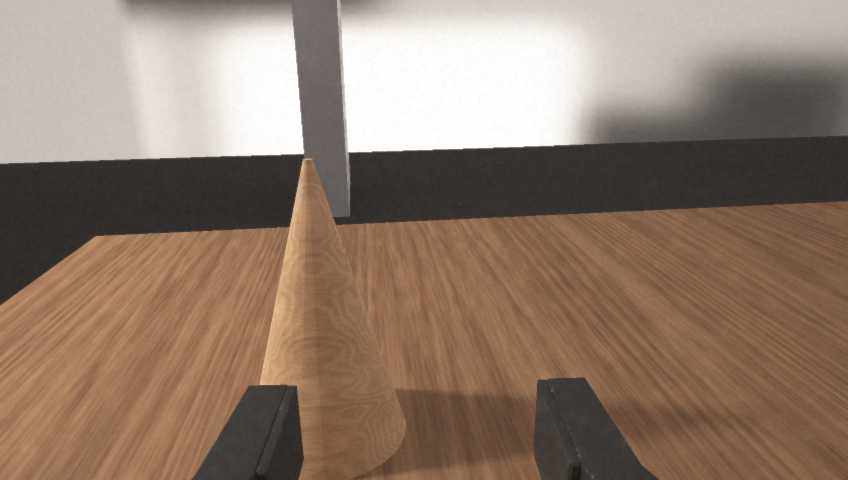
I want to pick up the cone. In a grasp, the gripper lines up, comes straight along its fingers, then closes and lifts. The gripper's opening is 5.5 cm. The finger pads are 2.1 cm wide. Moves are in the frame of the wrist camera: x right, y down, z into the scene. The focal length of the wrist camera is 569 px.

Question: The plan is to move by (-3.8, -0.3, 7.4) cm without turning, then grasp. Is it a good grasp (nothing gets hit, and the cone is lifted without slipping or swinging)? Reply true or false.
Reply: true

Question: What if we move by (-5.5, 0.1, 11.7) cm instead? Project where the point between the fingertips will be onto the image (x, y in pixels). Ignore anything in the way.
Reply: (294, 337)
